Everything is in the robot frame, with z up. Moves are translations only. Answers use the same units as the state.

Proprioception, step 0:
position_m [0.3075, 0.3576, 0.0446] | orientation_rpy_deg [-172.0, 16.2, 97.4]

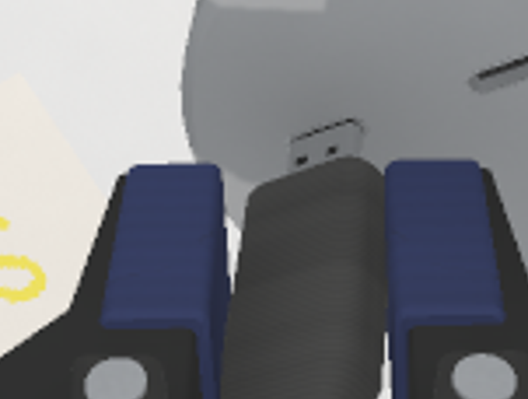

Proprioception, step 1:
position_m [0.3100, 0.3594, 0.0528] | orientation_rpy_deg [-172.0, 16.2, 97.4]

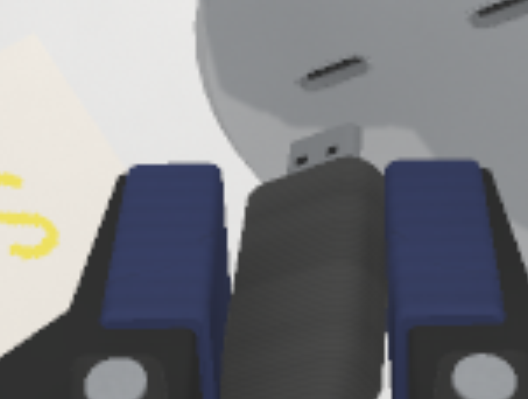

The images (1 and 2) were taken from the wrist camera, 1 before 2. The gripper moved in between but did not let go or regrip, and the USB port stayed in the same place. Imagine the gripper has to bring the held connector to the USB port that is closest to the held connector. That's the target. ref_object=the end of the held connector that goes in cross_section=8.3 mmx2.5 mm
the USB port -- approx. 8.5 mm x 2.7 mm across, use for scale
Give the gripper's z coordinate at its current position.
0.0528 m
